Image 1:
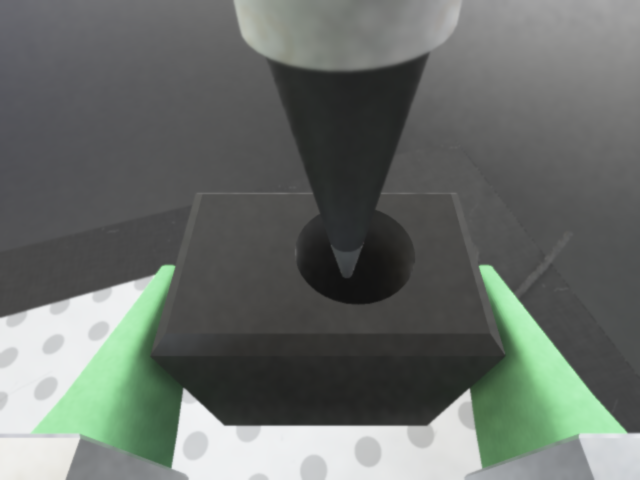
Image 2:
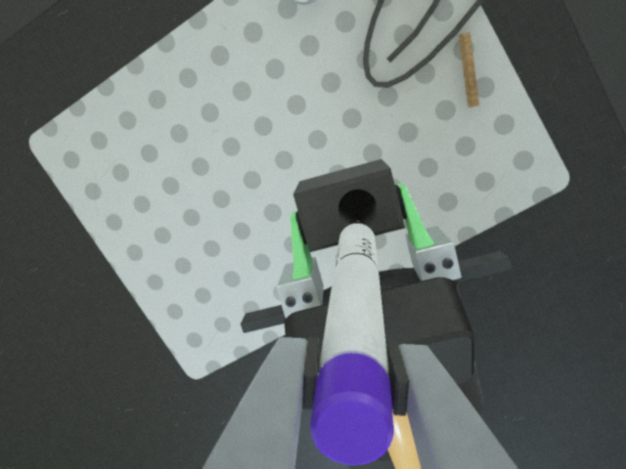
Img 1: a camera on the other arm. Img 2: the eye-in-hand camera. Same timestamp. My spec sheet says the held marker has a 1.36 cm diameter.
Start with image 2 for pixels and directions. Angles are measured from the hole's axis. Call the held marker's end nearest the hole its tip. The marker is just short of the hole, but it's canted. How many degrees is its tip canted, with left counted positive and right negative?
-3°

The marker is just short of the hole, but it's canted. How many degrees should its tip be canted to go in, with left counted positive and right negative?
+3°

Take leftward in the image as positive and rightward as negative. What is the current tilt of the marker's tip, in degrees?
-3°

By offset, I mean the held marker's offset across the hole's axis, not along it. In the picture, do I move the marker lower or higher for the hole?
Move it higher in the picture.
